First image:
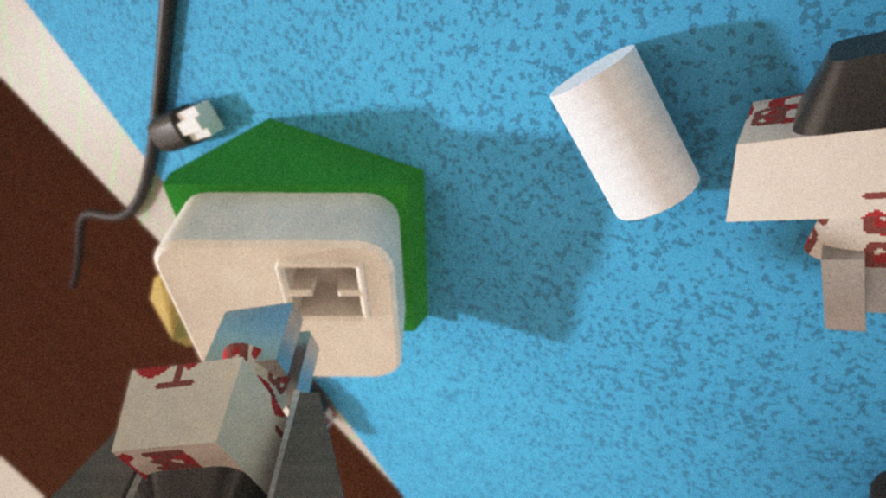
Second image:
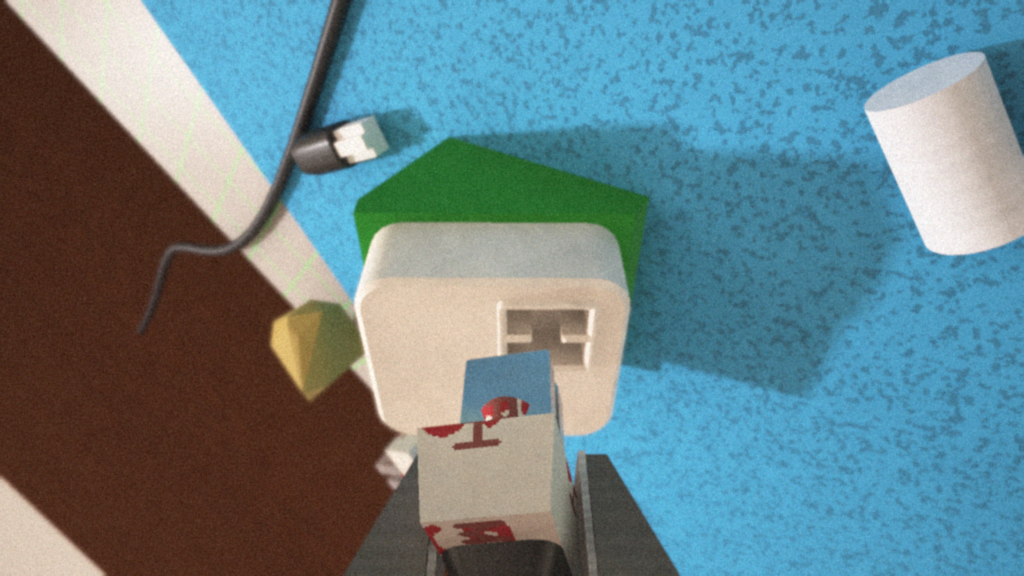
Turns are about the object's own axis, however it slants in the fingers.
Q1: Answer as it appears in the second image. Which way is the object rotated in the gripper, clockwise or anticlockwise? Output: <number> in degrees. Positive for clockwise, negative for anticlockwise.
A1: -12
